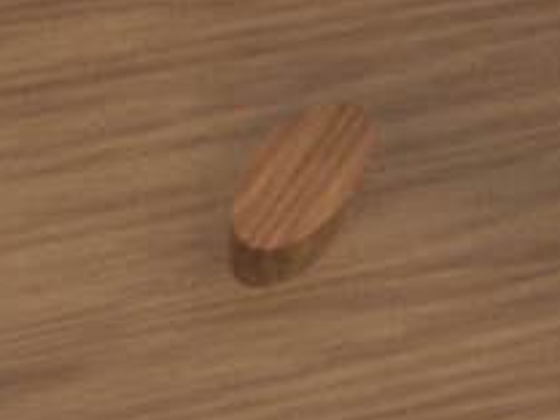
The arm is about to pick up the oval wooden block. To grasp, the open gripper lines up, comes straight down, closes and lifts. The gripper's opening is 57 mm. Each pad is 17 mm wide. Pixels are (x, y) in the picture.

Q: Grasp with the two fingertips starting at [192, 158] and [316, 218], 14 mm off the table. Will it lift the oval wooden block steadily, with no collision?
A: No
